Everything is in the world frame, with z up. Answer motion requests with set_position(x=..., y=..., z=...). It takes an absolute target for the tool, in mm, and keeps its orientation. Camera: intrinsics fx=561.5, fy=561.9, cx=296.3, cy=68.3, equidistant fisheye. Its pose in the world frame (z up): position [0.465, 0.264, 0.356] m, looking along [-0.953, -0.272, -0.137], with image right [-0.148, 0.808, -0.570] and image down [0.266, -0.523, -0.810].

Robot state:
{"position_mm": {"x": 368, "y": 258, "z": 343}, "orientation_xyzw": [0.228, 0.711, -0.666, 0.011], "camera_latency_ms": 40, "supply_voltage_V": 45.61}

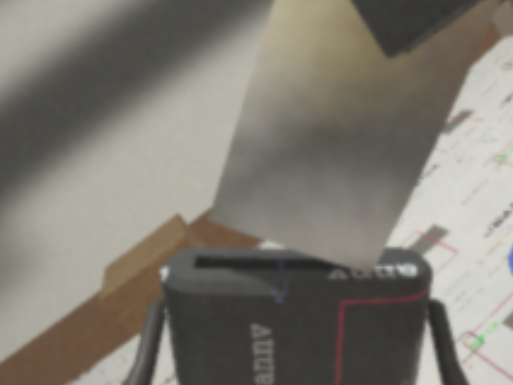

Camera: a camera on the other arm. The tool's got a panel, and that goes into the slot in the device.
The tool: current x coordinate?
368 mm
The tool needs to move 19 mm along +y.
set_position(x=368, y=277, z=343)
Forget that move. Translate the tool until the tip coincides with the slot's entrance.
set_position(x=367, y=253, z=340)
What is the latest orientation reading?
[0.228, 0.711, -0.666, 0.011]
